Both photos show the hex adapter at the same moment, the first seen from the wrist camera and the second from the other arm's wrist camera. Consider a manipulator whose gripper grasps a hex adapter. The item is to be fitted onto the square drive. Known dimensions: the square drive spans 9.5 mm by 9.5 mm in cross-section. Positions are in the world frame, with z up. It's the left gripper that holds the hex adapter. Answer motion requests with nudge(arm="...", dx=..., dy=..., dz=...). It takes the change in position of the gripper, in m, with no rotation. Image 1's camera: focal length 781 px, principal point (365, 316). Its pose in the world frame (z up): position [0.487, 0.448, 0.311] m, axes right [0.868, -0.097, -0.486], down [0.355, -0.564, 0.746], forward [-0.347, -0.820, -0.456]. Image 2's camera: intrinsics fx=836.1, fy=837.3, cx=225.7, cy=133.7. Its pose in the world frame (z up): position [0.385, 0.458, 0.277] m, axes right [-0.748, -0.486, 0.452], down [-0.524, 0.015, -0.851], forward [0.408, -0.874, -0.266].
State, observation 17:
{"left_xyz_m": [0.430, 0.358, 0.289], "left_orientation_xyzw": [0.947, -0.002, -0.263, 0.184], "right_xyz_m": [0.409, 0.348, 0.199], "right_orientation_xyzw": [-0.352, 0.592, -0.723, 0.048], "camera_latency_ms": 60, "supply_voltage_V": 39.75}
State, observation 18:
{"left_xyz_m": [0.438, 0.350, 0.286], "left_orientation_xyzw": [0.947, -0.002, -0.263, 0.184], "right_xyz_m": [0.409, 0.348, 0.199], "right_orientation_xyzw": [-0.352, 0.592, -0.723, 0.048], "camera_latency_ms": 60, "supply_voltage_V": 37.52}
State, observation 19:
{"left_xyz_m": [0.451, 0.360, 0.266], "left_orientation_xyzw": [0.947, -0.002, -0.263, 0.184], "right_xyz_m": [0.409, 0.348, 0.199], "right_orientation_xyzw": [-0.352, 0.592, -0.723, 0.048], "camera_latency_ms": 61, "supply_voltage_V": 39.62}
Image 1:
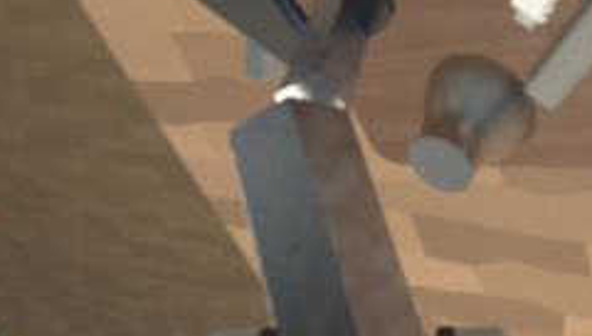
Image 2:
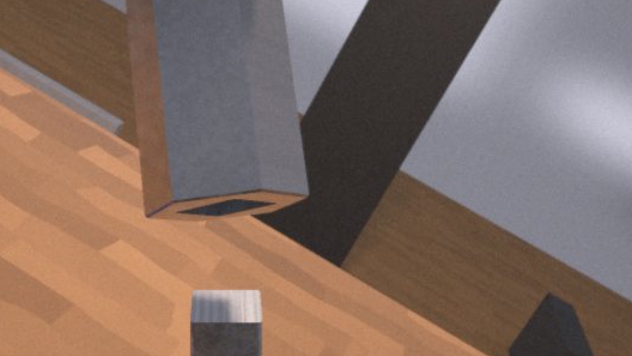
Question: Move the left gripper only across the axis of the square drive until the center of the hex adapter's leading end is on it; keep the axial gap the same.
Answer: nudge(arm="left", dx=0.001, dy=-0.002, dz=0.000)
